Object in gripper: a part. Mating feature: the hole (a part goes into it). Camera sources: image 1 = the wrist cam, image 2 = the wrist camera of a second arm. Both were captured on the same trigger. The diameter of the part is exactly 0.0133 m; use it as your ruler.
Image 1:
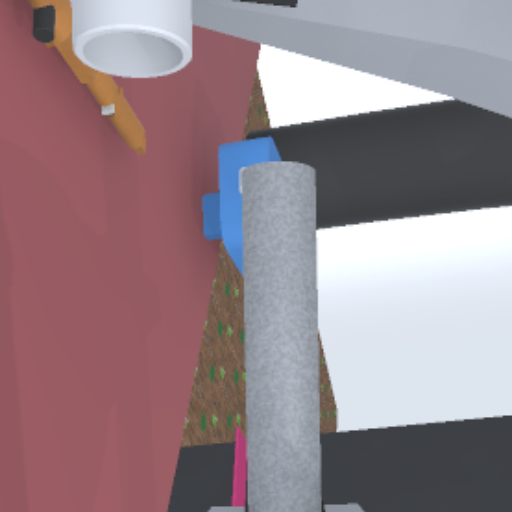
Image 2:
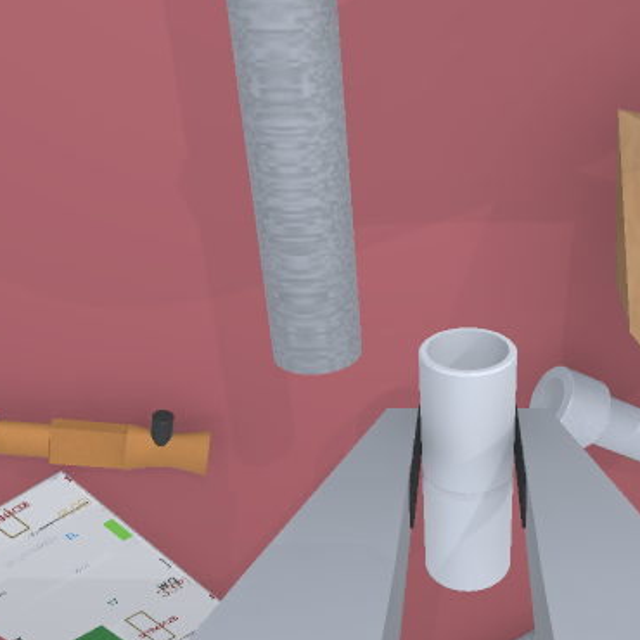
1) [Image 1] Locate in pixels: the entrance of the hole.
(133, 54)
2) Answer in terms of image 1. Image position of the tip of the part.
(278, 172)
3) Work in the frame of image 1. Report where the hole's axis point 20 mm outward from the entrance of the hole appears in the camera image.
(136, 186)
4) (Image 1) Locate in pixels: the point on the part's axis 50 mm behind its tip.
(283, 451)
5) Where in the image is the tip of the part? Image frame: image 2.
(318, 352)
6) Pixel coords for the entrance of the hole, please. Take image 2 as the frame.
(467, 349)
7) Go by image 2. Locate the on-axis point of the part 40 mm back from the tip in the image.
(290, 81)
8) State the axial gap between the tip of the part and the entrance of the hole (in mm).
11.5 mm
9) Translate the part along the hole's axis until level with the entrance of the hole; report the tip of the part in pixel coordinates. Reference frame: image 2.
(324, 415)
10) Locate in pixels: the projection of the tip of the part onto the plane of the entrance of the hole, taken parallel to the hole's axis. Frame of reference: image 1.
(277, 108)
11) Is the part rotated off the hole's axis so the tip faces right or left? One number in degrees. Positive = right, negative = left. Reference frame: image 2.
0
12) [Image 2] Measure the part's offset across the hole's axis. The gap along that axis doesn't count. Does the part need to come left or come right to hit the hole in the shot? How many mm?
Right, 24.9 mm
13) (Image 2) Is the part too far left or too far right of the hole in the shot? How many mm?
Left, 24.9 mm
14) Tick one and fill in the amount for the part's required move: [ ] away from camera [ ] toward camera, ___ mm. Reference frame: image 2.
Away from camera, 19.6 mm
